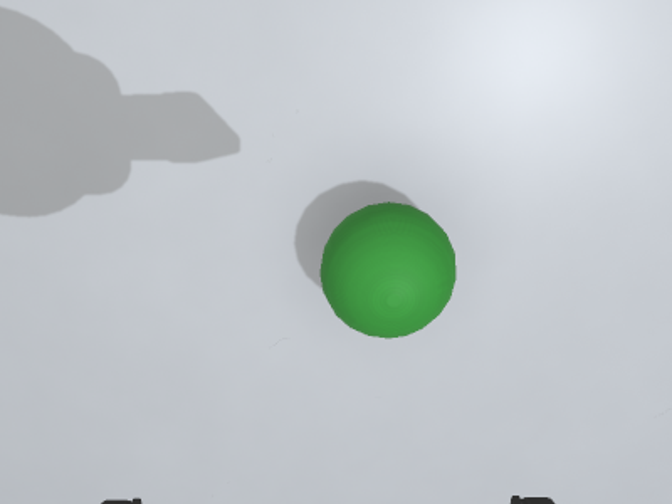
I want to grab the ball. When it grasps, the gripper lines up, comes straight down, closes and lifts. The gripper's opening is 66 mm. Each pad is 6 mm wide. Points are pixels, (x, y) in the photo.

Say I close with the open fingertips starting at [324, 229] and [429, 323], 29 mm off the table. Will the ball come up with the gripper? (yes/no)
yes
